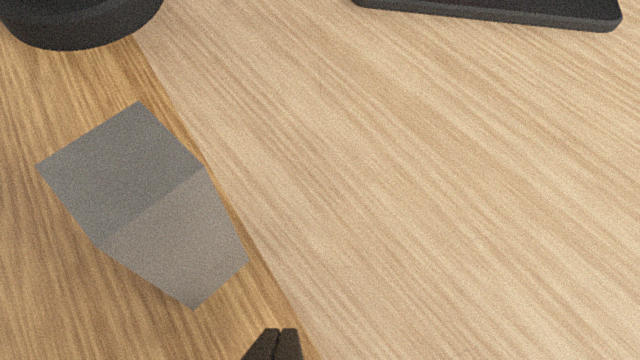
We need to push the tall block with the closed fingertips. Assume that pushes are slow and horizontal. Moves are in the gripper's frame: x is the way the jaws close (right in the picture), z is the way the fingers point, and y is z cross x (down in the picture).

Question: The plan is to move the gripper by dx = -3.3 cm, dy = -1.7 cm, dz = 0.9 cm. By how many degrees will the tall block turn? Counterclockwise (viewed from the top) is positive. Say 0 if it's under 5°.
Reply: -24
